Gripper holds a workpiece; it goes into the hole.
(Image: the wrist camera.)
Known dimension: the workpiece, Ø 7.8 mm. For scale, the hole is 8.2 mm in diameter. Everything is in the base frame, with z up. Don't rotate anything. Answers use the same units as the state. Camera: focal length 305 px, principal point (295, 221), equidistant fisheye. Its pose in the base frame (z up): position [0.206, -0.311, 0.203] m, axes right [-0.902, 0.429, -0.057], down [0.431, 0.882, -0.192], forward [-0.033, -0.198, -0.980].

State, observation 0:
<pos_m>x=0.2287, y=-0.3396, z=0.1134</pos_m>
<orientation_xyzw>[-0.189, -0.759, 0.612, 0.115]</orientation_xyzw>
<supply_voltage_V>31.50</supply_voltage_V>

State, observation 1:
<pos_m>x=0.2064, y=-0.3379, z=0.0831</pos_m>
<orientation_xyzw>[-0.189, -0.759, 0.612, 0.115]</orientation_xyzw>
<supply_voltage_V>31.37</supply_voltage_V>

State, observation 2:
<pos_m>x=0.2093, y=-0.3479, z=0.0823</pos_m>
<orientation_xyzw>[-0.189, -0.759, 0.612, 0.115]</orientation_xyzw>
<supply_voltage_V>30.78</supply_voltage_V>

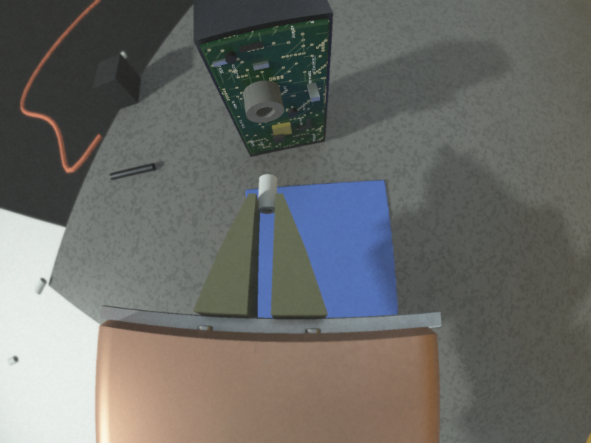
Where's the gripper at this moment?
x=0.2093, y=-0.3479, z=0.0823
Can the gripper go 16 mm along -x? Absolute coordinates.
x=0.1933, y=-0.3479, z=0.0823
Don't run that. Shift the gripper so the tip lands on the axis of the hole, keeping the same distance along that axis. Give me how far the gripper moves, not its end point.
x=-0.0038, y=0.0010, z=-0.0008
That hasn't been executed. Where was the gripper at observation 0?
x=0.2287, y=-0.3396, z=0.1134
